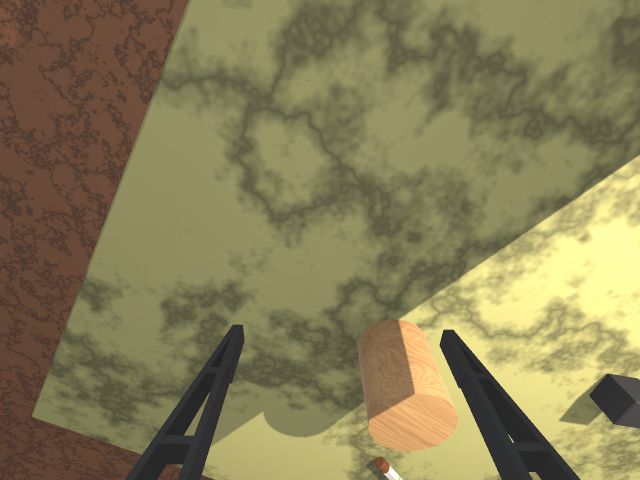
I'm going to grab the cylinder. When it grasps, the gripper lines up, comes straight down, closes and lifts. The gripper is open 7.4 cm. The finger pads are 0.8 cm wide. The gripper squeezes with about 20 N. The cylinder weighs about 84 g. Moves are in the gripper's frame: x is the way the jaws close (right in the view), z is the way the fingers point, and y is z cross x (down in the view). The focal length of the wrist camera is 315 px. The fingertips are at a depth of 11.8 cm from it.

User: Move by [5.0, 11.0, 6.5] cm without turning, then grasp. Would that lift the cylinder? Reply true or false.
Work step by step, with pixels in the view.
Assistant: Open fingertips: [346, 388] and [450, 391]
Their height above the table: 2.9 cm
Way in: clear.
The fingers overlap it by 3.4 cm from their tips.
Width at the pads: 4.9 cm
Once gripped, the pads press on it about 20° from head-on.
Weight: about 84 g
Center of mass: [401, 380], 1.3 cm horizontally from the middle of where it's gripped
The pads can hold that.
Answer: true

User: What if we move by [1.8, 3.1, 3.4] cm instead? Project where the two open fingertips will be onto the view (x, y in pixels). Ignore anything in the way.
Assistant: [297, 334] and [441, 337]
